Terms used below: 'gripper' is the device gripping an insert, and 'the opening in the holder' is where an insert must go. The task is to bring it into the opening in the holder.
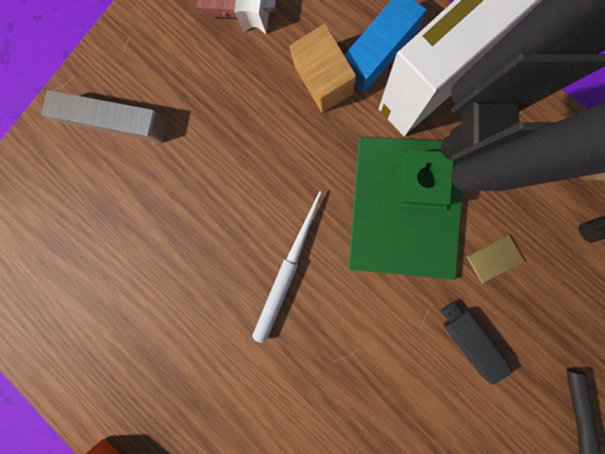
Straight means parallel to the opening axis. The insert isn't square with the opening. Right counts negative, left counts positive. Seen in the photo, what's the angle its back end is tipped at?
-6°
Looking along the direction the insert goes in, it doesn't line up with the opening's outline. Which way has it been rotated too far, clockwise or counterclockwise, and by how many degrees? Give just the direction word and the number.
counterclockwise 5
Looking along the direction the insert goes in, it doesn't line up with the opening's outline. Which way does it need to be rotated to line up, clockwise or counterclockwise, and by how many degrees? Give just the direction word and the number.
clockwise 5
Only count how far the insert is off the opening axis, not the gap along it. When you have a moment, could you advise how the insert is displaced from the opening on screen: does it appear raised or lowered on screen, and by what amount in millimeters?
Raised, 7.6 mm
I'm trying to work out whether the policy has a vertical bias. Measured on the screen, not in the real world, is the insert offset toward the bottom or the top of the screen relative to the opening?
Top
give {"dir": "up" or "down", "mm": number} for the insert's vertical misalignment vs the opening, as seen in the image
{"dir": "up", "mm": 7.6}
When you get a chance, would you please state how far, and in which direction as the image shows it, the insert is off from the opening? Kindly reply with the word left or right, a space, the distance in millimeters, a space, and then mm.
right 2.9 mm
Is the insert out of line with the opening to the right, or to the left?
right
